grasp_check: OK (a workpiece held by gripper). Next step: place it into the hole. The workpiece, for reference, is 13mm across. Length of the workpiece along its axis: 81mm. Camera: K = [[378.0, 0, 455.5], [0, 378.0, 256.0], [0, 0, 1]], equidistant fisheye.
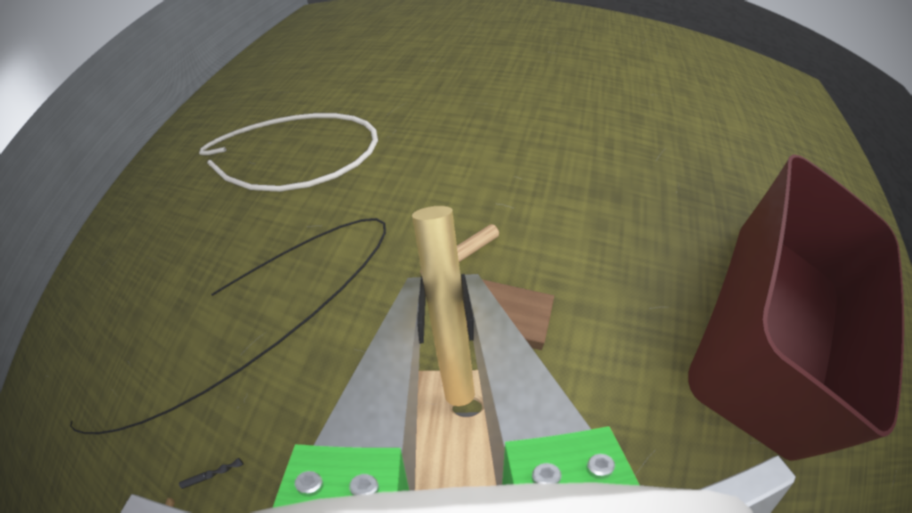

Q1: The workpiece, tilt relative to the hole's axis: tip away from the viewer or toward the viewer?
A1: away

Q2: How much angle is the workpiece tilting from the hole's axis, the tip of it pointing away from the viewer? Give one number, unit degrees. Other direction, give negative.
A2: +3

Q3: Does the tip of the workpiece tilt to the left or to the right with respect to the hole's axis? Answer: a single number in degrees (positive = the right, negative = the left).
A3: +3

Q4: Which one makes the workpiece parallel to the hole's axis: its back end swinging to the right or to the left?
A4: right

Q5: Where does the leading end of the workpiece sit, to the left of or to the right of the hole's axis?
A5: left

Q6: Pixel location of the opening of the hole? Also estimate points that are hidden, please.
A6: (467, 404)

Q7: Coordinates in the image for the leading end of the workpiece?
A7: (459, 394)

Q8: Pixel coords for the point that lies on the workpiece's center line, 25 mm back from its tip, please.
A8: (452, 351)

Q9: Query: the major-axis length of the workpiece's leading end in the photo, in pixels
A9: 30 px

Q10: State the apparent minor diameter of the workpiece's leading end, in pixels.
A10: 21 px

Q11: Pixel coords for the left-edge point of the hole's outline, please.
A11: (451, 405)

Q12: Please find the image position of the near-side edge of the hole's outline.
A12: (468, 415)

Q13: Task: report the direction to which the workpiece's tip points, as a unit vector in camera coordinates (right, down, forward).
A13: [0.11, 0.90, 0.43]

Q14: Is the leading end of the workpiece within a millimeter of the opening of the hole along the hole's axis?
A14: no

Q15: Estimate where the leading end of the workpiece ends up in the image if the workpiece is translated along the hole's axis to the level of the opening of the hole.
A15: (460, 405)

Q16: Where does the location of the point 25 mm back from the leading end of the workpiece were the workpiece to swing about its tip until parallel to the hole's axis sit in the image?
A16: (455, 348)
